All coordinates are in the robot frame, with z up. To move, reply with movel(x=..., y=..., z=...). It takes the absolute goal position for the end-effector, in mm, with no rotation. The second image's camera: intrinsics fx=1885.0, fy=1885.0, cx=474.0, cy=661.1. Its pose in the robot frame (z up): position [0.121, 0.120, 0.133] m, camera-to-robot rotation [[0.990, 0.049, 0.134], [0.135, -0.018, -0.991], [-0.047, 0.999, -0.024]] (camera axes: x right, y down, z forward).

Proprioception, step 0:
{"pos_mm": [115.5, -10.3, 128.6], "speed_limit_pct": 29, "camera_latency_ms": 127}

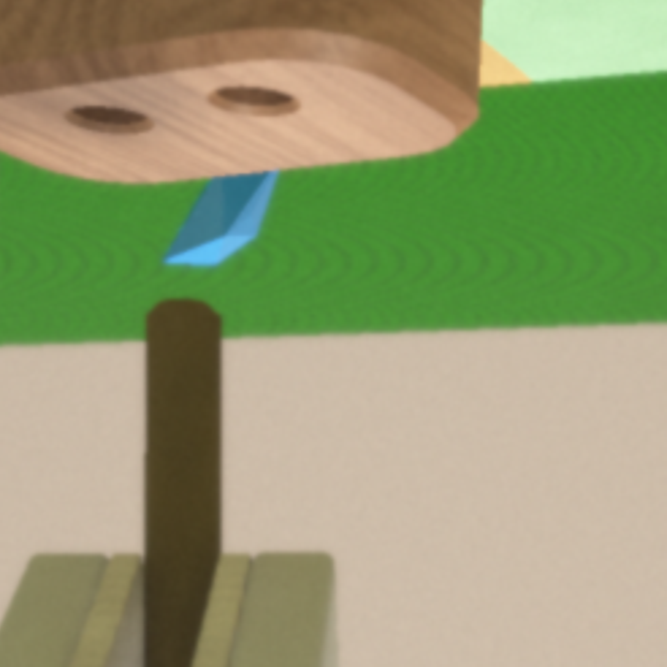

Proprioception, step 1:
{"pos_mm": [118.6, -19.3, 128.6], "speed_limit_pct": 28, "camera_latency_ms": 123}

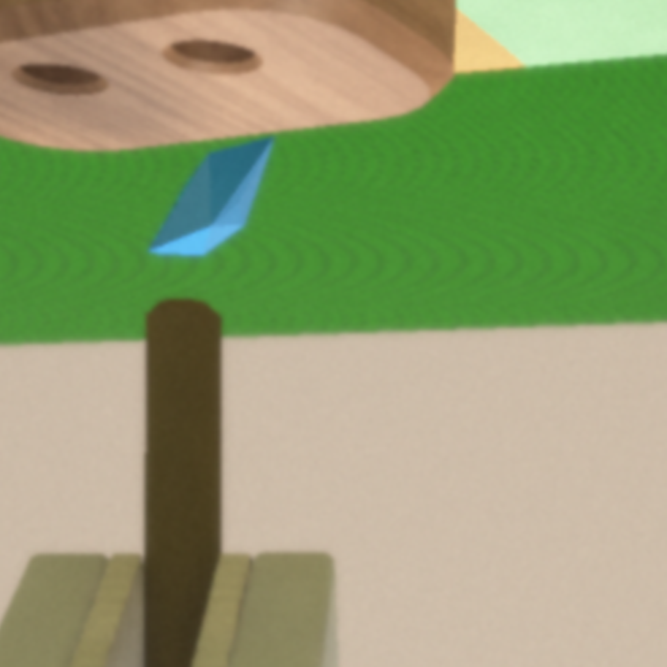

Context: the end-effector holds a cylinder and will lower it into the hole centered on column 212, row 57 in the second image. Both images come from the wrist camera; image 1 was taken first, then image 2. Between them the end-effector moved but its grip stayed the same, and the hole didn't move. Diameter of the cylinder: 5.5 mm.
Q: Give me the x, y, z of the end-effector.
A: [118.6, -19.3, 128.6]

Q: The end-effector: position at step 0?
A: [115.5, -10.3, 128.6]

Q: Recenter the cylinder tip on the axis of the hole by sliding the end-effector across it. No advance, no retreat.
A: movel(x=119.9, y=-14.6, z=128.6)

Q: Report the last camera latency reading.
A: 123 ms
